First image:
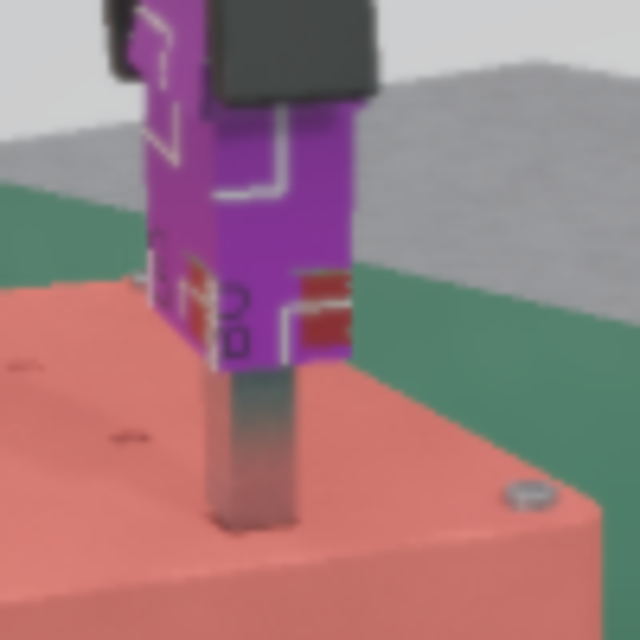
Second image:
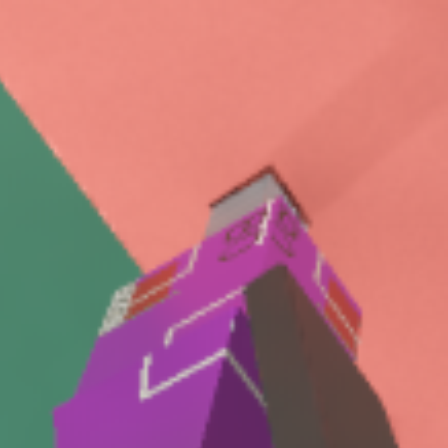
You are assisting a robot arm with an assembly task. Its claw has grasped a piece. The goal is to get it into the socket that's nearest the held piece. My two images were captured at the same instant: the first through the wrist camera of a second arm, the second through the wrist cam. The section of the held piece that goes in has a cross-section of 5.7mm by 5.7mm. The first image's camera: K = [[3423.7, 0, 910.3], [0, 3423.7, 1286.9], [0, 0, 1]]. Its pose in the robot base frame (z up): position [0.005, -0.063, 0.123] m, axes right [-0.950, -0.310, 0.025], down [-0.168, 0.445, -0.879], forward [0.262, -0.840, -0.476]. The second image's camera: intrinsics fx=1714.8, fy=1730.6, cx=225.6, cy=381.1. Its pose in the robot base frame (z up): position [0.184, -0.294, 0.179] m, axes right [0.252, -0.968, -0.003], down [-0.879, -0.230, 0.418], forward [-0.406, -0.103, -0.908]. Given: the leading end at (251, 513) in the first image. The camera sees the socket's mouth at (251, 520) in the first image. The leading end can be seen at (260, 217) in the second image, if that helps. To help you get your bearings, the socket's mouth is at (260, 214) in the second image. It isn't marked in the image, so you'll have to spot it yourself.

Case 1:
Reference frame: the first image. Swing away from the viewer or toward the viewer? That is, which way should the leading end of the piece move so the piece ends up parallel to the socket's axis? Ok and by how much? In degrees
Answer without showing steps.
Toward, 8°
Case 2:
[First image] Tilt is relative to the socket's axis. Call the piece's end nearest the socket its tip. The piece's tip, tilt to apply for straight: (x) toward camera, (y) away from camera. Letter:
x
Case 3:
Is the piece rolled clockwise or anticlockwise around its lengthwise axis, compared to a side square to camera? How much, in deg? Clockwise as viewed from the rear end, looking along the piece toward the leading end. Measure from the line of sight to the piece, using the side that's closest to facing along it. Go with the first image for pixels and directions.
Hard to tell from this view: probably between 13° anticlockwise and 55° anticlockwise. A closer look or another angle would help.
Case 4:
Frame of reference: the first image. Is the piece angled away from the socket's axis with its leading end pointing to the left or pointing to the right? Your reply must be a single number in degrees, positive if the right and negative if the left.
-3
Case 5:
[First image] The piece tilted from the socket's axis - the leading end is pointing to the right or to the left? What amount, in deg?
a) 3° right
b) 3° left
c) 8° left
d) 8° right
b
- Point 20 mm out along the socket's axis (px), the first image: (234, 270)
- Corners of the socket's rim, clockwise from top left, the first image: (200, 515), (273, 506), (302, 525), (229, 535)
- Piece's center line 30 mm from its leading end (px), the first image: (247, 145)
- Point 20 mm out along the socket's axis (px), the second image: (265, 307)
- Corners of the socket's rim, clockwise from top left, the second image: (207, 205), (271, 163), (313, 224), (250, 264)
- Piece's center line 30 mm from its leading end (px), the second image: (212, 401)
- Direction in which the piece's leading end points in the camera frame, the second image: [0.13, -0.49, 0.86]
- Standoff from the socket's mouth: 0.6 mm
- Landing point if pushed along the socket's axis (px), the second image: (260, 214)
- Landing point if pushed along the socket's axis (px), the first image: (251, 520)
